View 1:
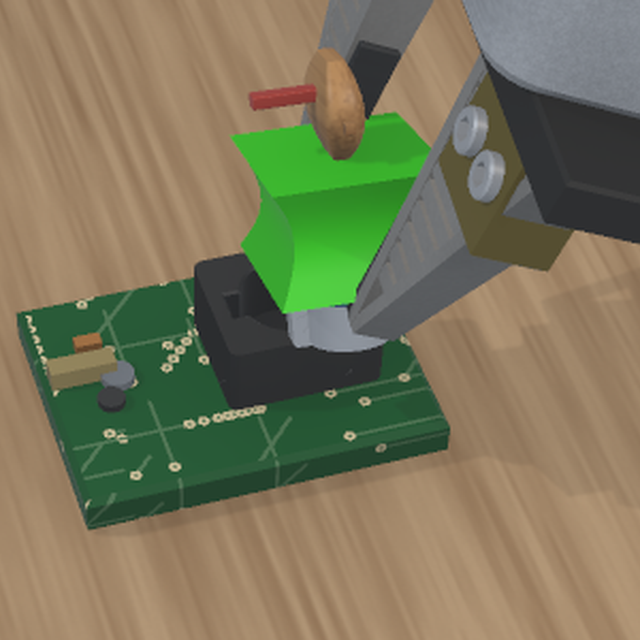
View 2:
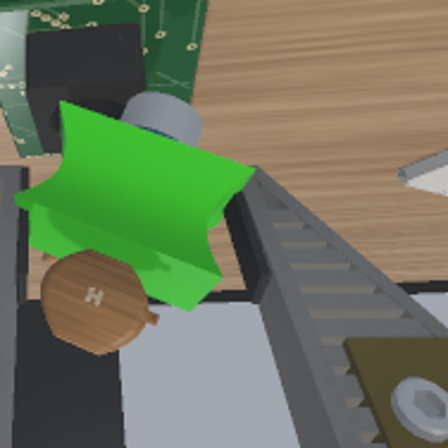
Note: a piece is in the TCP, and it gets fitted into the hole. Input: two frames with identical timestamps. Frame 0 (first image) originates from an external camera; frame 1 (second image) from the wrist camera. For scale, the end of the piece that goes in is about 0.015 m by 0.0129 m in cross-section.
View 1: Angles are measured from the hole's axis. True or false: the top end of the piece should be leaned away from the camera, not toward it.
False
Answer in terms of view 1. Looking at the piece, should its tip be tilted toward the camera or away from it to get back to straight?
away
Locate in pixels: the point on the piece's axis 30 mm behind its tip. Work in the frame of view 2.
(99, 284)
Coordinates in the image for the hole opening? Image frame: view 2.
(89, 120)
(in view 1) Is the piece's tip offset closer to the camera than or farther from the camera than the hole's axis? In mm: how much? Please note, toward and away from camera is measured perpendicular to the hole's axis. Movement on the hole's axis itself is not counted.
closer, 10.1 mm
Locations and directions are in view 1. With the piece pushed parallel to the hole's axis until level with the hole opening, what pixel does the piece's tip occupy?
(349, 348)
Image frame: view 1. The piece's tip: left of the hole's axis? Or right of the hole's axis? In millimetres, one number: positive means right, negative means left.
9.1
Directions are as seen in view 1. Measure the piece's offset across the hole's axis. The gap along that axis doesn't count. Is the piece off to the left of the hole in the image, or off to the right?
It's off to the right.
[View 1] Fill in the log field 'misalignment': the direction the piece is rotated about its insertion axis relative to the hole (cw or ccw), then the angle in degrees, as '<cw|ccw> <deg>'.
cw 5
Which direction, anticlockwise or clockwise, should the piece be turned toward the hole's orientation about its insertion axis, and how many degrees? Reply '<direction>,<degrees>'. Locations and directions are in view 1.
anticlockwise,5
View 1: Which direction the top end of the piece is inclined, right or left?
It is inclined to the left.
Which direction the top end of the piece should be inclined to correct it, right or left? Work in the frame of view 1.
It should be inclined to the right.
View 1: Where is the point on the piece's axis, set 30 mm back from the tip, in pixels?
(335, 122)
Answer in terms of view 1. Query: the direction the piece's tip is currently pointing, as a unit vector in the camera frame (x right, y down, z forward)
[0.07, 0.83, 0.55]
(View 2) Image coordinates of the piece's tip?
(165, 114)
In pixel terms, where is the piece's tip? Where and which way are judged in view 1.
(350, 334)
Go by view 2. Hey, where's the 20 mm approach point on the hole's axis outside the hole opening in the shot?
(96, 229)
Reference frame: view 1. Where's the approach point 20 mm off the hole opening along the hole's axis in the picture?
(294, 186)
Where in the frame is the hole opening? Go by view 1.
(289, 293)
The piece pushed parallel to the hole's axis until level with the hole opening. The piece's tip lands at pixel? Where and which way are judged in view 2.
(163, 100)
